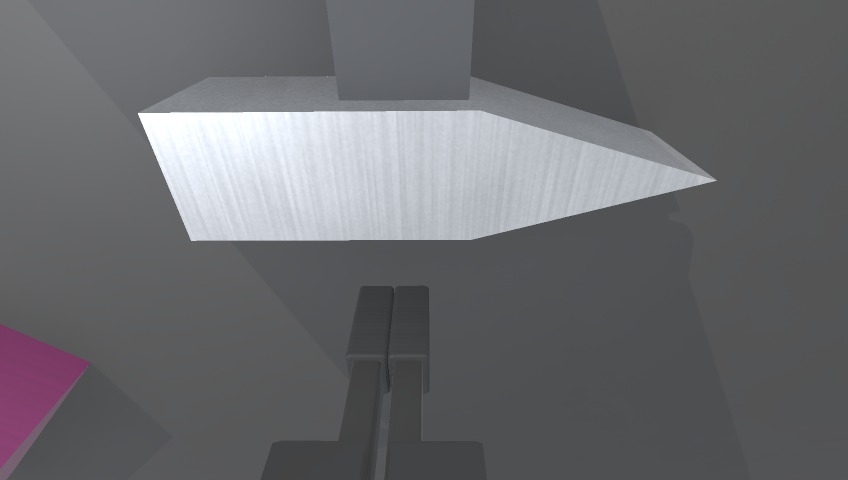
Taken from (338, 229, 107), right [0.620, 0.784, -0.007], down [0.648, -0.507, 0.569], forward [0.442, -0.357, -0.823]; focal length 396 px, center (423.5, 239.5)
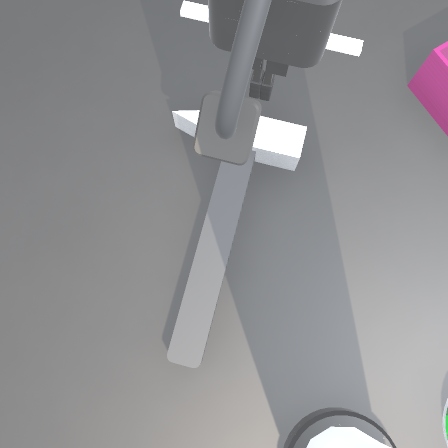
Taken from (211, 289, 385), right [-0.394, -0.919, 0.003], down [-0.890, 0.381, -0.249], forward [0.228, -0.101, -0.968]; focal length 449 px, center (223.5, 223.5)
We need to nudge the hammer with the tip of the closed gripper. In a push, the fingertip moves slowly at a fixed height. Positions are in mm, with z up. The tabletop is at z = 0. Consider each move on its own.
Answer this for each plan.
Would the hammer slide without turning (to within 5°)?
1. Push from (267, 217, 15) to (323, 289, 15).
No
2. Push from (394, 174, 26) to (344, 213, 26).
Yes
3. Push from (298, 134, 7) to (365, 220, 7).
Yes
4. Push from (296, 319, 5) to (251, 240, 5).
No
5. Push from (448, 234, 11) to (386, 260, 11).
No
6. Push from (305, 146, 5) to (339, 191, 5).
Yes
